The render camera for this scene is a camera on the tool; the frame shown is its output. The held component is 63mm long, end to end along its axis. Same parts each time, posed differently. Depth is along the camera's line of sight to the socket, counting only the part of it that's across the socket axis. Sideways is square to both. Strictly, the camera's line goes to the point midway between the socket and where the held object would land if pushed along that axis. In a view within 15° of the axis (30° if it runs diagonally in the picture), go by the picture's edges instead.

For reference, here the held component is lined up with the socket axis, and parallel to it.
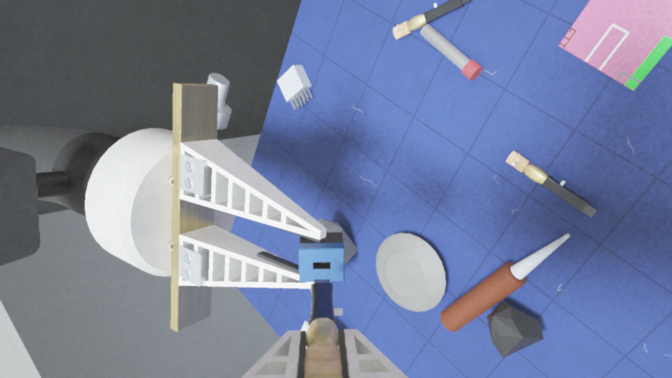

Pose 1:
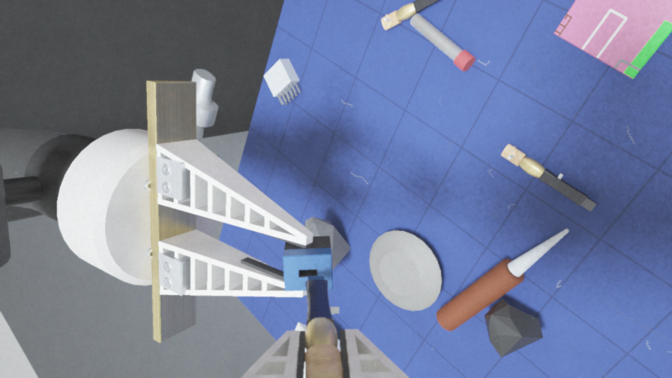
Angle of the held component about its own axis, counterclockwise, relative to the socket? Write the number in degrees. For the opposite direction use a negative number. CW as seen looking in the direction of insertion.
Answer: -1
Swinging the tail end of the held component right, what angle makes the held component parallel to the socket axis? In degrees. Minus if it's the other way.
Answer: -2
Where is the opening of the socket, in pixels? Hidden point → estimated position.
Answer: (308, 273)
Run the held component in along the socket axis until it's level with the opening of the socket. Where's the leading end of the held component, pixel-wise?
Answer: (315, 272)
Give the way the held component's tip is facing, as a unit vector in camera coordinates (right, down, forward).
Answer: [-0.08, -0.22, 0.97]

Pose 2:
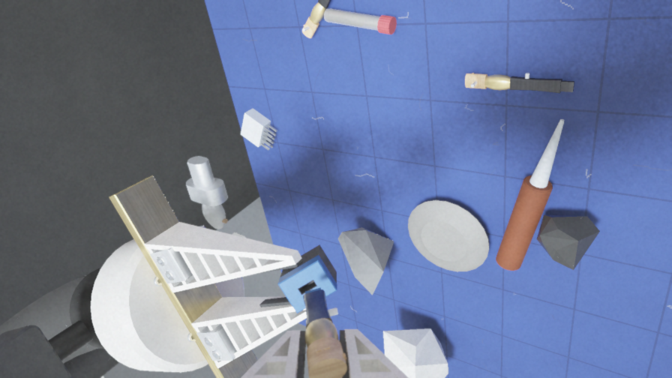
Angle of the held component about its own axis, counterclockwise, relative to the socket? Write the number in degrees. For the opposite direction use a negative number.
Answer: -17
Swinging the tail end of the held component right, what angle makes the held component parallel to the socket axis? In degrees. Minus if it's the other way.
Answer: -5
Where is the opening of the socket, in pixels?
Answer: (307, 287)
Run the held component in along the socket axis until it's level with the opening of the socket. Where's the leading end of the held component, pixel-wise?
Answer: (314, 283)
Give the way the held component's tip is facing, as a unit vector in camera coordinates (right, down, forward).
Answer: [-0.10, -0.09, 0.99]

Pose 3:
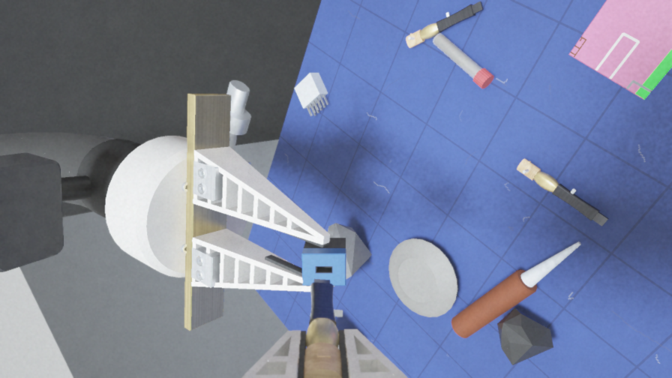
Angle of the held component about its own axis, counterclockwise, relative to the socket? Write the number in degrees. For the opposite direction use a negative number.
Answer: -5
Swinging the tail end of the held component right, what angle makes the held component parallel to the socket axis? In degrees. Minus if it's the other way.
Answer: -3
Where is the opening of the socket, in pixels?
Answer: (324, 269)
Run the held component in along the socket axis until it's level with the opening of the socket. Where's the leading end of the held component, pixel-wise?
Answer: (324, 260)
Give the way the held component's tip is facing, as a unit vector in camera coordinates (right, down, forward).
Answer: [-0.03, -0.19, 0.98]

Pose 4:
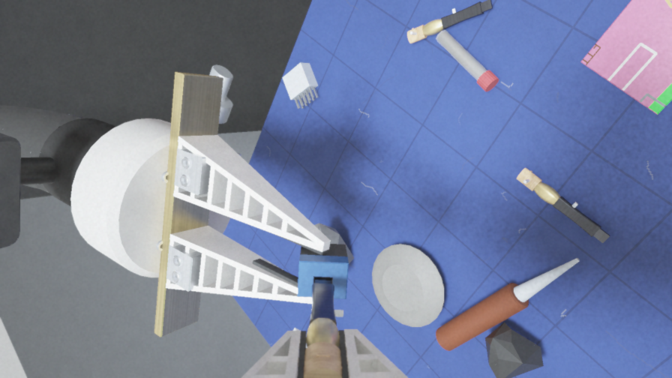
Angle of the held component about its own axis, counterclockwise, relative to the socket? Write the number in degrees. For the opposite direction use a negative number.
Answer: 0
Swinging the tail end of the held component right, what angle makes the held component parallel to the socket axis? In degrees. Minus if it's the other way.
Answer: 0
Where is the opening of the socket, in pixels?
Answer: (322, 280)
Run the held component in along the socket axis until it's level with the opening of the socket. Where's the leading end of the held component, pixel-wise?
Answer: (322, 280)
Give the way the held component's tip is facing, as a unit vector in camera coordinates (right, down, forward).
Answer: [-0.03, -0.18, 0.98]

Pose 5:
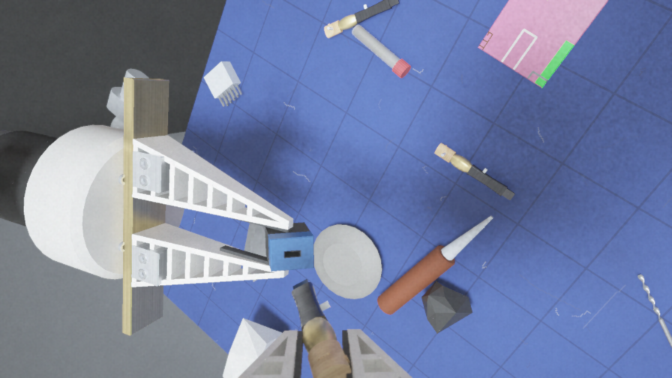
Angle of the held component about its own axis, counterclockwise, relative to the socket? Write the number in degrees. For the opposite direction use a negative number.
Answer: 25
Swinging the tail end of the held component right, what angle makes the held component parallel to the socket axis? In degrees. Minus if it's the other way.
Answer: 2
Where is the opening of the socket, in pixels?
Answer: (292, 254)
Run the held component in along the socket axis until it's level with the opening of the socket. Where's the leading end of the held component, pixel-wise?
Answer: (290, 260)
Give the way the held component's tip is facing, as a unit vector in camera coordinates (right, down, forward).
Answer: [-0.20, -0.16, 0.97]

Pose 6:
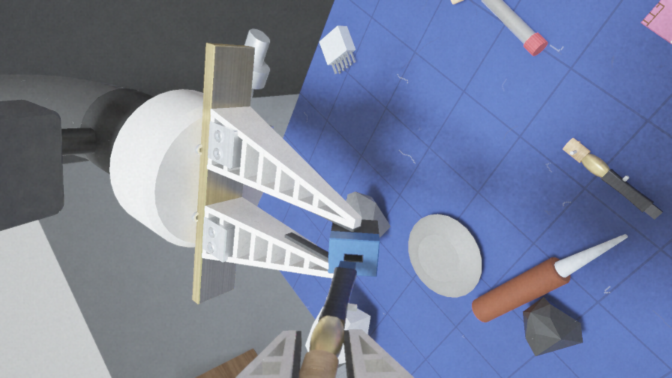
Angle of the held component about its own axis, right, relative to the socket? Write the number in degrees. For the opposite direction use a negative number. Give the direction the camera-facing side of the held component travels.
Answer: 1
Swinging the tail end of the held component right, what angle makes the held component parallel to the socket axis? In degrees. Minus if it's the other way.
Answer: 6
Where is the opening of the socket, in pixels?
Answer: (353, 258)
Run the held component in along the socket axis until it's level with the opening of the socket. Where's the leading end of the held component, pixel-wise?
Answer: (348, 260)
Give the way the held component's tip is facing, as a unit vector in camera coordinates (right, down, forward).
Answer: [0.16, -0.36, 0.92]

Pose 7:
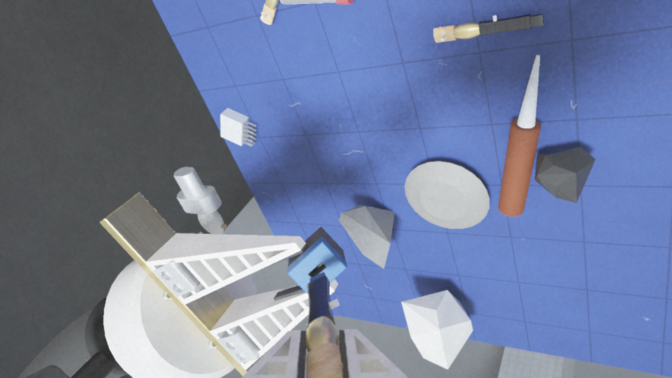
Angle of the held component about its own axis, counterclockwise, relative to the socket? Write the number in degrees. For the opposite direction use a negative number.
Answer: -17
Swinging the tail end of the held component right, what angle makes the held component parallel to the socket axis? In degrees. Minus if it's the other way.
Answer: 0
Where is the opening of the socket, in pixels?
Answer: (317, 270)
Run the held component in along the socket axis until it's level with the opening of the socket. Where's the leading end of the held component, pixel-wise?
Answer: (317, 270)
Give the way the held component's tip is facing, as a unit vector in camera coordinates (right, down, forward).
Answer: [-0.06, -0.23, 0.97]
